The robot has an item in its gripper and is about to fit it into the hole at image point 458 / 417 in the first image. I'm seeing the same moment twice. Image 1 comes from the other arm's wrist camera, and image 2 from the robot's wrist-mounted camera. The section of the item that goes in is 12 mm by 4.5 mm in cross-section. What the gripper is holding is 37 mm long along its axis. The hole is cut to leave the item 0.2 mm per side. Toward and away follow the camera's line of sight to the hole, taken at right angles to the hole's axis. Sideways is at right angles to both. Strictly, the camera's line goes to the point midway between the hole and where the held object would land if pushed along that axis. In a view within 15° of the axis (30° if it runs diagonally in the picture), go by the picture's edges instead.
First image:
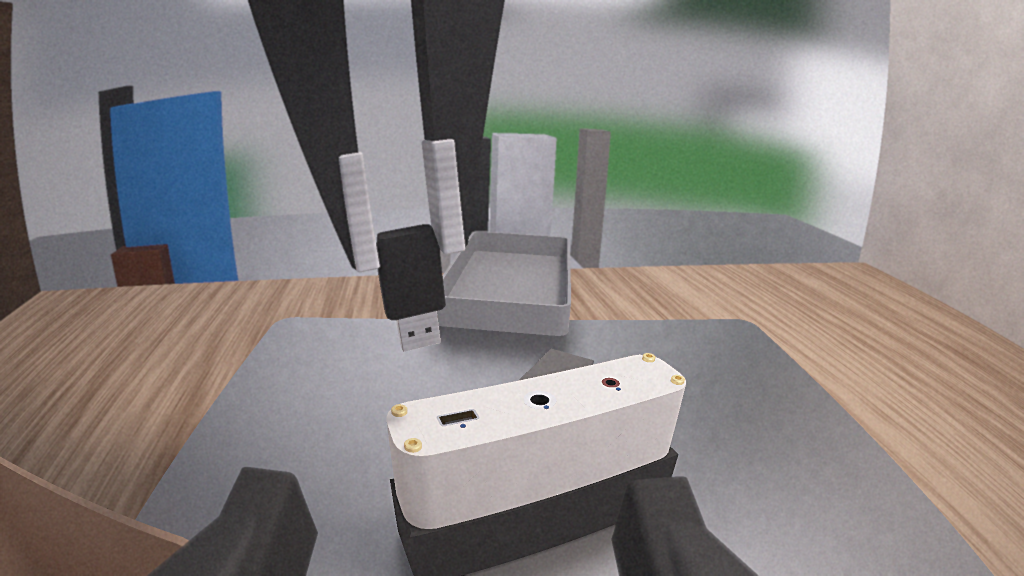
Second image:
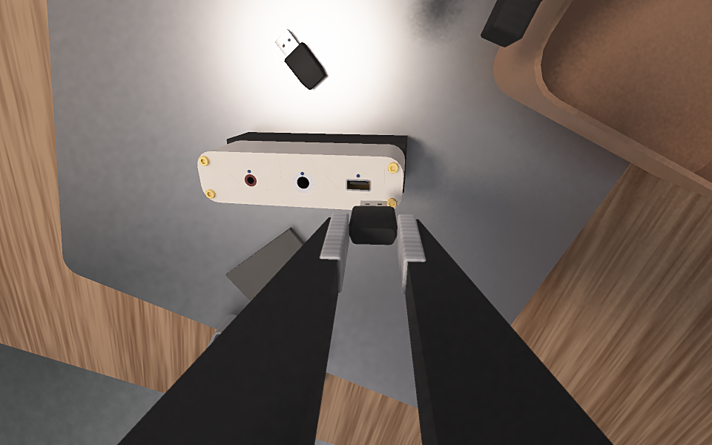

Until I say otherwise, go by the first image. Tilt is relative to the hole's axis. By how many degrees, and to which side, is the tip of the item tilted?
5° to the right

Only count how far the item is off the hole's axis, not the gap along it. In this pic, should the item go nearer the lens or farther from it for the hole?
Farther

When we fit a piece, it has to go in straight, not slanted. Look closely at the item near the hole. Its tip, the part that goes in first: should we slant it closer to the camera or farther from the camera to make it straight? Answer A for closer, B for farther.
A

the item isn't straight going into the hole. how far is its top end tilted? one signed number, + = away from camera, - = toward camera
-4°

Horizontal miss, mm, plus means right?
-11.3 mm
